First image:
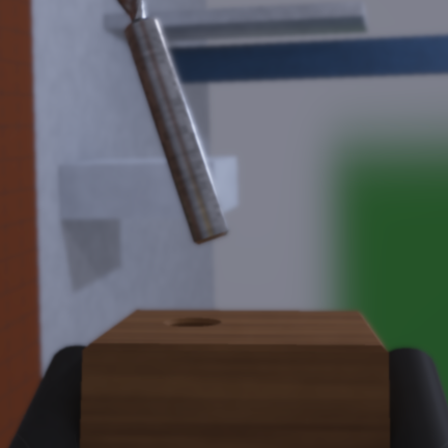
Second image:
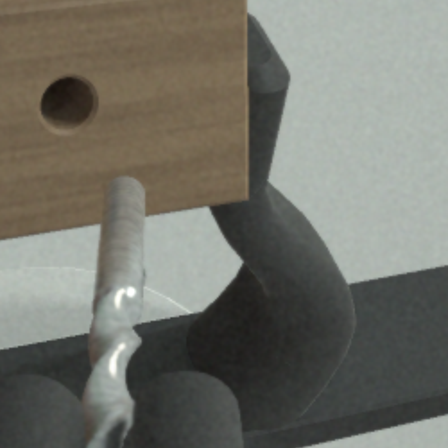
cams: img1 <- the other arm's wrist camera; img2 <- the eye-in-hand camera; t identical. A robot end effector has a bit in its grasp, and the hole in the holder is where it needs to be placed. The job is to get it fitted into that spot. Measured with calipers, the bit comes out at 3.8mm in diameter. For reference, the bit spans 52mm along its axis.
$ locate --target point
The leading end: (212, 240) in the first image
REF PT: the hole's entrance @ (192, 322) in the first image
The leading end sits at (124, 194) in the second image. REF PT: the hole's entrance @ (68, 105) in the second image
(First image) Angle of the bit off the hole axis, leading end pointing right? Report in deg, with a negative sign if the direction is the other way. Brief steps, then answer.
Leading end at (212, 240)
20 mm back along its center line: (150, 52)
If it were straight, that would be at (214, 39)
The difference has a component of 64.9 px left
At about 9.92 px/mm, that's 64.9 / 9.92 = 6.5 mm
Its rear end leans asin(6.5 / 20) = 19° that way, so its leading end points right
=> 19
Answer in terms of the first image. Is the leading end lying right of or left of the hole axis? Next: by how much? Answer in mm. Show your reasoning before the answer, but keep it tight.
Leading end at (212, 240), hole at (192, 322)
Gap along the axis ≈ 8.8 mm
Pushed straight in, it lands at (211, 331)
Its miss has a component of 19.6 px right
Scale that way ≈ 9.94 px/mm
Offset = 19.6 / 9.94 = 2.0 mm
=> 2.0 mm right
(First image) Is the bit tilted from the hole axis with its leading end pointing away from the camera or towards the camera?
Towards
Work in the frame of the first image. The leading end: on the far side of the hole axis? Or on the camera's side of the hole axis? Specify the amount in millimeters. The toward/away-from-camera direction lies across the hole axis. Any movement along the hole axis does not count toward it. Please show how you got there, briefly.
The first image: leading end at (212, 240), hole at (192, 322)
The second image: leading end at (124, 194), hole at (68, 105)
Let g be the gap along the axis, d the offset away from the first image's camera, and s the offset to the right in the first image
s ≈ 2.0 mm
In the first image it looks 7.8 mm out along the axis: 0.99 g + 0.15 d = 7.8
In the second image it looks 9.5 mm out along the axis: 0.41 g - 0.79 d + 0.46 s = 9.5
Solving: g = 8.8 mm, d = -6.3 mm
=> 6.3 mm to the camera's side
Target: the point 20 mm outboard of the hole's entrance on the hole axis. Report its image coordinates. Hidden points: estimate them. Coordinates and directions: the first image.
(194, 132)
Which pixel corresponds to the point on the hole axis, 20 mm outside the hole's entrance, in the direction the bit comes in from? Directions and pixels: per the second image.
(134, 180)
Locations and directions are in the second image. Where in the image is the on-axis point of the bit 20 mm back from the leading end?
(118, 290)
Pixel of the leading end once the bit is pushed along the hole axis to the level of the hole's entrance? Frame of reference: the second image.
(96, 160)
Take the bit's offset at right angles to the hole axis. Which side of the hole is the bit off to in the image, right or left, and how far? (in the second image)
Right, 2.8 mm
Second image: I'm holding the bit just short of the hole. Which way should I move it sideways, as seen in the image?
Left.
